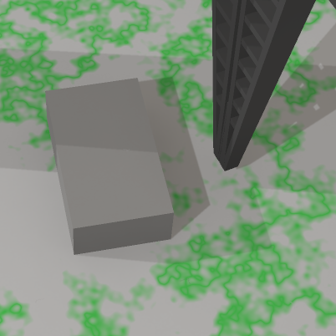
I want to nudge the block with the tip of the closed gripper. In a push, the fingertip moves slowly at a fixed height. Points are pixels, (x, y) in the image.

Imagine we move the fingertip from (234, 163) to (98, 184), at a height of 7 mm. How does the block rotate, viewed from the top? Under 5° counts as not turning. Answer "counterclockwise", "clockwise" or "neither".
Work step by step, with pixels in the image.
In the image, it goes mostly left.
The center of mass is at (106, 163).
The push's line passes below the center of mass.
Pushing left, below the center of mass, turns it clockwise.
Answer: clockwise
